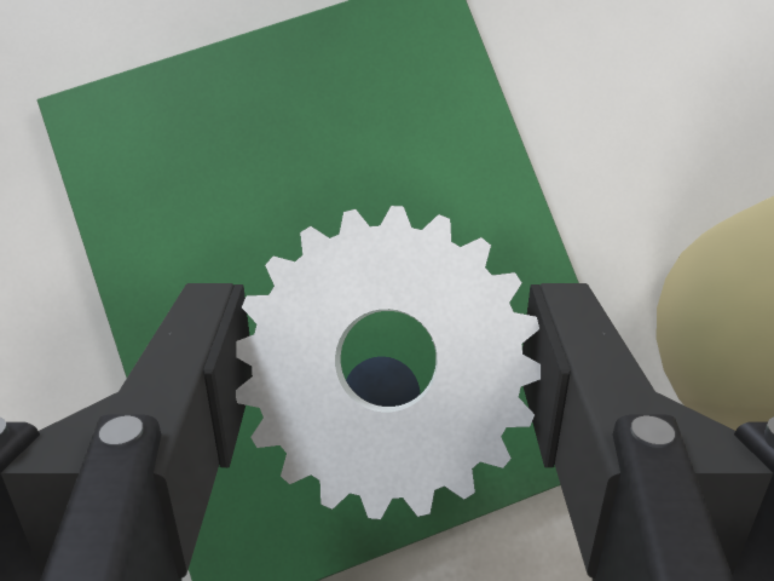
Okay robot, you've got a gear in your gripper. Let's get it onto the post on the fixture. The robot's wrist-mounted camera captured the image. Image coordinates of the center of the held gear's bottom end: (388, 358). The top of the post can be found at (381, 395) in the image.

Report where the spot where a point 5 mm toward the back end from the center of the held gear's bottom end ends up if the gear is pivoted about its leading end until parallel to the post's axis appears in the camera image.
(389, 357)
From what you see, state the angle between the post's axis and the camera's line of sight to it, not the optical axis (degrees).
2.6°
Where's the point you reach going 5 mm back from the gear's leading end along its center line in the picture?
(386, 359)
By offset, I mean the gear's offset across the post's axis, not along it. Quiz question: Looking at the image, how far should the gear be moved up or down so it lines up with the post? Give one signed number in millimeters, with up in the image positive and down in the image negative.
-6.1 mm
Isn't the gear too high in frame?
Yes
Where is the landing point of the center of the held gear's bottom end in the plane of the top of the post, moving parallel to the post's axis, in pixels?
(384, 360)
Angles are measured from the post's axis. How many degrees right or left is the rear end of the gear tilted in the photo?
5.2° left.
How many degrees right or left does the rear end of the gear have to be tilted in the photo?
5.2° right.
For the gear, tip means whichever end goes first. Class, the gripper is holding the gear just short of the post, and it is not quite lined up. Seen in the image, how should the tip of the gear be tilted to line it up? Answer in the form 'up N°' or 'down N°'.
down 3.5°
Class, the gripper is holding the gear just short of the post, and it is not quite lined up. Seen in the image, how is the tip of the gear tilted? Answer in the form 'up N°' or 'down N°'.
up 3.5°
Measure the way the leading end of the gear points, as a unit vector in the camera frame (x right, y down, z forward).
[0.04, 0.07, 1.00]
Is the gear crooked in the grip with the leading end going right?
yes
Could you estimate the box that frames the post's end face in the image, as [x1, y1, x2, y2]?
[342, 356, 420, 435]
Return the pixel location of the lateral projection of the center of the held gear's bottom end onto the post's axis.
(384, 397)
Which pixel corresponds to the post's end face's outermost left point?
(342, 395)
